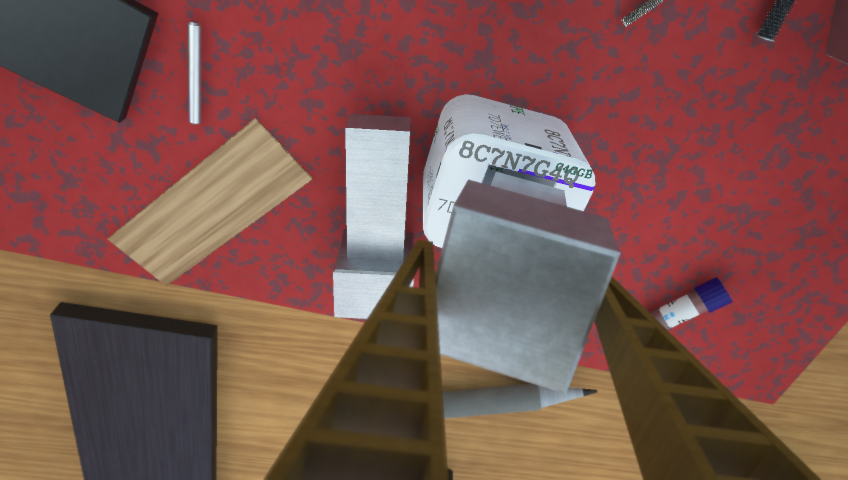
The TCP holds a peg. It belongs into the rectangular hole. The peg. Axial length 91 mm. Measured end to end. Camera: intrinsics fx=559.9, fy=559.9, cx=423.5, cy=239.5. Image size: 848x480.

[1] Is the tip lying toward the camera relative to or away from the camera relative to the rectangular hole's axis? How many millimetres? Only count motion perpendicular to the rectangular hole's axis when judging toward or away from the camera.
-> toward, 1.0 mm

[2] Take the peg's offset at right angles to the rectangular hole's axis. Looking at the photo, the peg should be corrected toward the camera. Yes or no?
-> No

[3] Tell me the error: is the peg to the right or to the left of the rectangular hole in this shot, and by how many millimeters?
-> To the right, 2.2 millimeters

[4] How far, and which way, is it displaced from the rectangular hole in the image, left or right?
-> 2.2 mm right

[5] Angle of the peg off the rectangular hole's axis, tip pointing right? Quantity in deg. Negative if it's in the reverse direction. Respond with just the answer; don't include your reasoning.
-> 6

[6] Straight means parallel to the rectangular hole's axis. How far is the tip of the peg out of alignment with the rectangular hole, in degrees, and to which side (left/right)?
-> 6 degrees, right

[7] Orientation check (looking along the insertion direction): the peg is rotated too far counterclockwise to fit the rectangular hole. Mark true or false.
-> True

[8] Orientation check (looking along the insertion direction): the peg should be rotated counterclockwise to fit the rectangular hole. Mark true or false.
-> False

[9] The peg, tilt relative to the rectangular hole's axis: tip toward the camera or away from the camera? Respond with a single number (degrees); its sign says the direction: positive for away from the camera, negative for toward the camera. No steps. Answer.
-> 17

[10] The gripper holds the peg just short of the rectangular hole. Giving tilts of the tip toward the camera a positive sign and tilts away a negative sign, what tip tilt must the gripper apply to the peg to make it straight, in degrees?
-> +17°

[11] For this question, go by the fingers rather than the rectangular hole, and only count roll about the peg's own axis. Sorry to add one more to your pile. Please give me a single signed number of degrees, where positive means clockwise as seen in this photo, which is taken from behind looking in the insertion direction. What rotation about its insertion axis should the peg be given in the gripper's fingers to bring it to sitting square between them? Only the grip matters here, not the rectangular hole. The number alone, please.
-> -3

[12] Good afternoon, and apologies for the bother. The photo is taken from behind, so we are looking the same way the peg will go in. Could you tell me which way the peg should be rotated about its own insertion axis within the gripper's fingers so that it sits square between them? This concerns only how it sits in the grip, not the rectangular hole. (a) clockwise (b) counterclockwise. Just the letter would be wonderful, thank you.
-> b

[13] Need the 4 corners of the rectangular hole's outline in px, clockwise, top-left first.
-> (488, 165), (556, 181), (539, 219), (474, 204)

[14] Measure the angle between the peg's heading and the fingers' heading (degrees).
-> 18°

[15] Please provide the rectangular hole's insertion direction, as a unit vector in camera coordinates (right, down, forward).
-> [0.00, -0.54, 0.84]

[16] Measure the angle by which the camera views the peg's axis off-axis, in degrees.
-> 14°

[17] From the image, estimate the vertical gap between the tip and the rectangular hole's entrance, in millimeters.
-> 9.3 mm

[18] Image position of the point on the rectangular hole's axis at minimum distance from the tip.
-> (518, 205)

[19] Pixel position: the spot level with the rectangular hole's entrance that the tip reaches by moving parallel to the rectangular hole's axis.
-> (519, 189)
